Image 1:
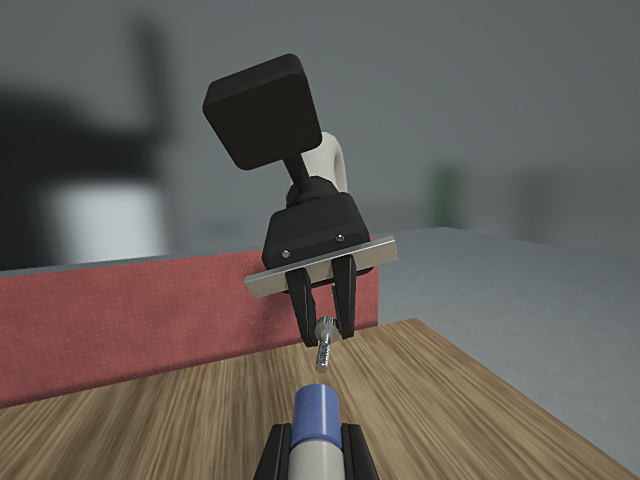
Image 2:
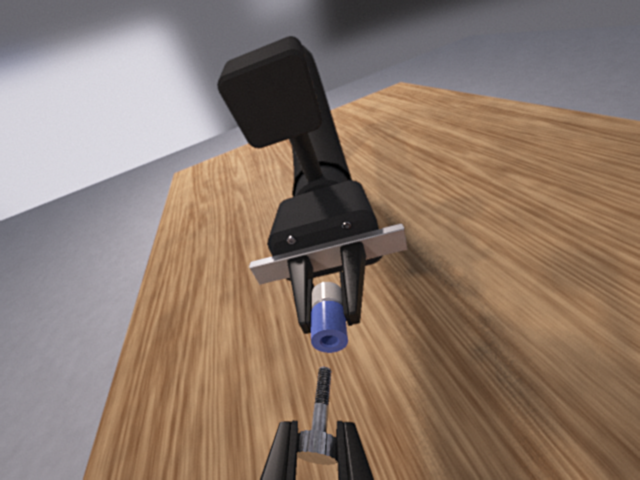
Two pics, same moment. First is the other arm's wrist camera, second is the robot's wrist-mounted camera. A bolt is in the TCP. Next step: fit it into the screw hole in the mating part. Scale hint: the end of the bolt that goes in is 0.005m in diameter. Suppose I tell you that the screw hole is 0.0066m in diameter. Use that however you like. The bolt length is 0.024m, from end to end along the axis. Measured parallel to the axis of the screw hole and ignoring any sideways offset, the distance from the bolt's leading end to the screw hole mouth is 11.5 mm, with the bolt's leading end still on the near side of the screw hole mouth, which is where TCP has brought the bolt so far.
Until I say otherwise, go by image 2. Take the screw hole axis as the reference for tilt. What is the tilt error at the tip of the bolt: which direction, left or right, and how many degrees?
Right, 8°
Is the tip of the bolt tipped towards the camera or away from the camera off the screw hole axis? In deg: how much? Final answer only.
5° towards
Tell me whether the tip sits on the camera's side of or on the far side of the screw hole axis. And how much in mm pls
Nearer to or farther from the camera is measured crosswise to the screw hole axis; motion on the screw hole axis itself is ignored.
0.2 mm to the camera's side
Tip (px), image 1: (321, 369)
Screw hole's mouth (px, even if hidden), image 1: (316, 399)
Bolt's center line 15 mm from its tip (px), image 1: (325, 340)
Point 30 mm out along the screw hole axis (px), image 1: (316, 334)
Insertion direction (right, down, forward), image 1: [0.00, 0.34, -0.94]
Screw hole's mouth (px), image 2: (329, 341)
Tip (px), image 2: (325, 369)
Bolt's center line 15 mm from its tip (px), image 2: (320, 419)
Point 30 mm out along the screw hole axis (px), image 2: (333, 432)
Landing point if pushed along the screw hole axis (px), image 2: (324, 341)
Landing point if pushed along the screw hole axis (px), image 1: (321, 398)
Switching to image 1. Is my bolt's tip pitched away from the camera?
No.
